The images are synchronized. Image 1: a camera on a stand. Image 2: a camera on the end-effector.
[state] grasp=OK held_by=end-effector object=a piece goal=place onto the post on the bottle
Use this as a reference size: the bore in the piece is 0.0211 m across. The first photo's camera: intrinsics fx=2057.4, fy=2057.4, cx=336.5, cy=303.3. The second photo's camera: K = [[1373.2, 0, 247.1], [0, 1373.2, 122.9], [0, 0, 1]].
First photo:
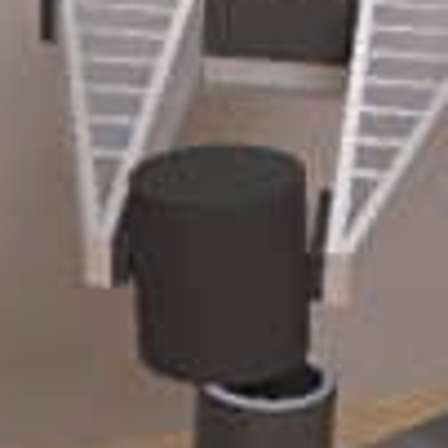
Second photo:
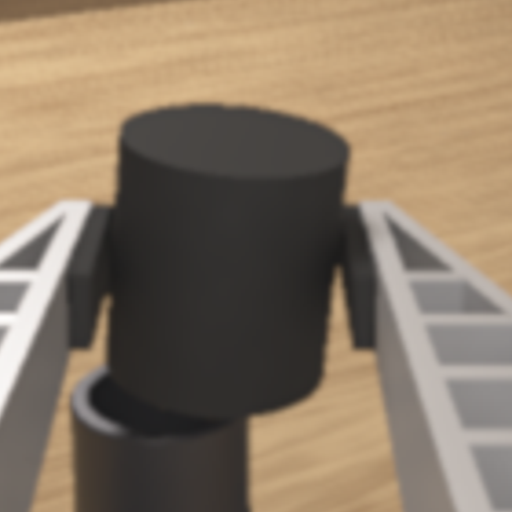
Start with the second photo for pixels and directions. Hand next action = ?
Swing the piece's back end 5° left, pivoting on its lower end. Shift the piece 6.1 mm left. Then guide it straight on.
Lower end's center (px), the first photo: (225, 349)
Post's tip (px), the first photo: (266, 376)
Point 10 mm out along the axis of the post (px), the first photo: (270, 312)
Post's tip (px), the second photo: (159, 392)
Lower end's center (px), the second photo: (214, 364)
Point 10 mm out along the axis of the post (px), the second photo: (158, 310)
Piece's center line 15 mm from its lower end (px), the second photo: (226, 238)
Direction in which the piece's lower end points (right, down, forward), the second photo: [-0.09, 0.95, 0.30]
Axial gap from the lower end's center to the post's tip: 3.6 mm
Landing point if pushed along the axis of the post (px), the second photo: (214, 393)
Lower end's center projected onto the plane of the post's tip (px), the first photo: (224, 372)
